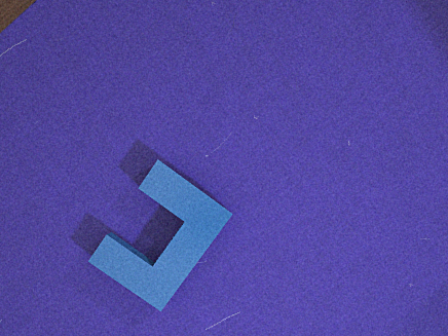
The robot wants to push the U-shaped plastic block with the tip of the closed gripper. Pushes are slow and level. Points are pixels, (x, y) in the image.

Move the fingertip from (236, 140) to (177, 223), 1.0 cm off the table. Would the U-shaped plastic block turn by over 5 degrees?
No

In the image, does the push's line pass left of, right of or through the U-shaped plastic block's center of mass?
Through it

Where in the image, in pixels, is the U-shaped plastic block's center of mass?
(165, 240)

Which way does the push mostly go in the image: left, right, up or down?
down
